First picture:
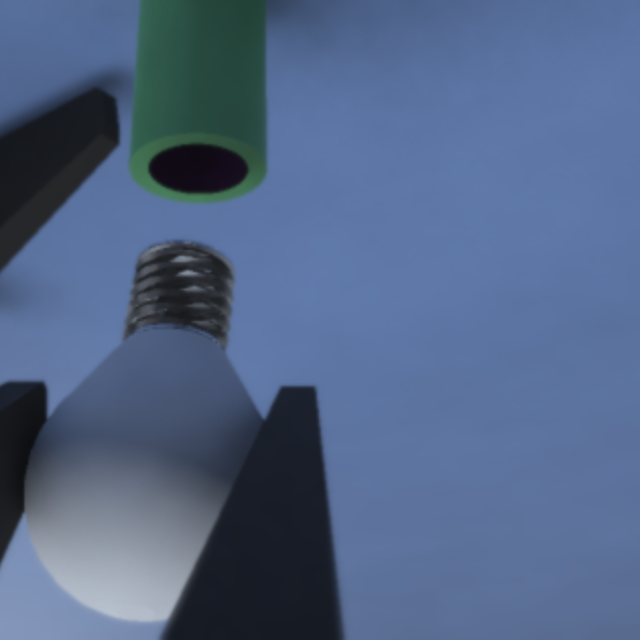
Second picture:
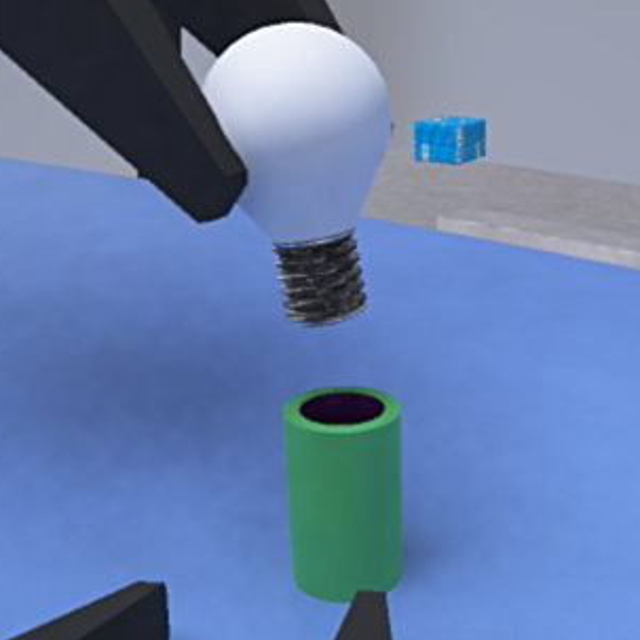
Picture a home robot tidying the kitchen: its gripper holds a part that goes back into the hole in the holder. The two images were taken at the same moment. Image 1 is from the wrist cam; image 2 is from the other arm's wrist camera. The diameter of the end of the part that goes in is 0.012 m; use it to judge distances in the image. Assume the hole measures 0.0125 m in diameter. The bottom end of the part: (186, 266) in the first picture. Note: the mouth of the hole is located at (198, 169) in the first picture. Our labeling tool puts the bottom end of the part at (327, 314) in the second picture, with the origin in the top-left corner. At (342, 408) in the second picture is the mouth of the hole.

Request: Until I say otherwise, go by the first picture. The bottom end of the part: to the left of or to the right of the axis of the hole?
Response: Left
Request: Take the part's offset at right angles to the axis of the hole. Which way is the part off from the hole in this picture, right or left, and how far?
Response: Left, 1.1 mm
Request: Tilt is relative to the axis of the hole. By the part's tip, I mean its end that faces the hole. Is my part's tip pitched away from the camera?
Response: Yes.
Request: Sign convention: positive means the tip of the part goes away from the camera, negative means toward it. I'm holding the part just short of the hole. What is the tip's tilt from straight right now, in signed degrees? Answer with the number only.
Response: 7
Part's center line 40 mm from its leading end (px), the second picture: (278, 27)
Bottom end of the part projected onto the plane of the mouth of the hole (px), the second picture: (329, 407)
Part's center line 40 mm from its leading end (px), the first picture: (136, 609)
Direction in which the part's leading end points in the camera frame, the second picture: [0.14, 0.93, 0.34]
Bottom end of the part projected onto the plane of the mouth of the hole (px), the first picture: (189, 163)
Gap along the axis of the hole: 14.2 mm
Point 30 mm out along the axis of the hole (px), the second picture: (337, 202)
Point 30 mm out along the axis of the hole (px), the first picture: (191, 399)
